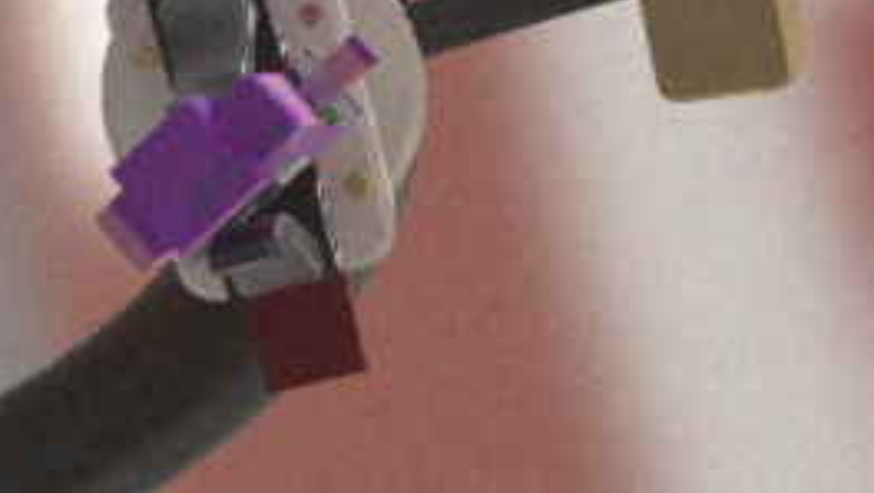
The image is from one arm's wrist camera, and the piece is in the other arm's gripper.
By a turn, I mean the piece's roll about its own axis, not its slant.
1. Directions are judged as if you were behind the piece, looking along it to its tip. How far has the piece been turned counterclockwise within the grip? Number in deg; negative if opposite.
-29
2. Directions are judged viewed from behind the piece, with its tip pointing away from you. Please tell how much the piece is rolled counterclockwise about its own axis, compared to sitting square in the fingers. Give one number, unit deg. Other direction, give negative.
-29
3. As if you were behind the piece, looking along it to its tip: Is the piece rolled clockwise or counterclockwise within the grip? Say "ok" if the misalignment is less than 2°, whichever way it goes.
Clockwise
